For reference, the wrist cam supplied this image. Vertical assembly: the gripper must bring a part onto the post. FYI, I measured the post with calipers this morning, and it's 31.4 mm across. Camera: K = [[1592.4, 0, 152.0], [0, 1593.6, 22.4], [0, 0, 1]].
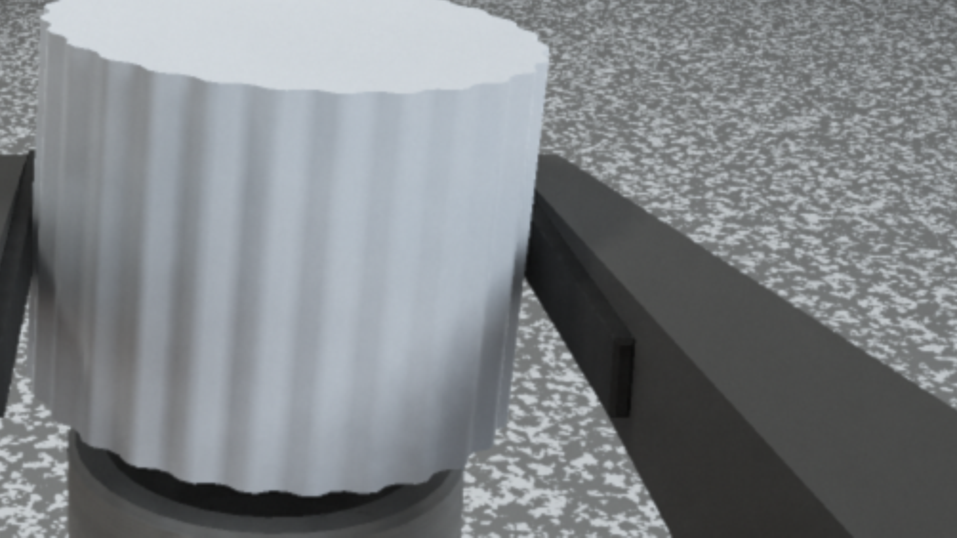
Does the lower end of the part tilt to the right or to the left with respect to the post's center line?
Left
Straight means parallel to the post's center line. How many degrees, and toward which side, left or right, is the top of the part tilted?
3 degrees, right
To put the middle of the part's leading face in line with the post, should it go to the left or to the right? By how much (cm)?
0.0 cm
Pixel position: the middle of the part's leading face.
(265, 373)
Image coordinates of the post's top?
(264, 432)
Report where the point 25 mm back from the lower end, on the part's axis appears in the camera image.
(289, 65)
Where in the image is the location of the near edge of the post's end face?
(262, 533)
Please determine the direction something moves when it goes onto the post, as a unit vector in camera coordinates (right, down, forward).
[0.00, 0.98, 0.22]
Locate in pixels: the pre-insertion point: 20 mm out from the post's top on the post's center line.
(268, 192)
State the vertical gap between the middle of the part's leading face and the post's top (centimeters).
0.5 cm
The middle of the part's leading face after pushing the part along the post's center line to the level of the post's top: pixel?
(264, 432)
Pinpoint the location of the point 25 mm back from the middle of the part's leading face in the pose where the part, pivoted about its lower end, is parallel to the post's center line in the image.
(270, 65)
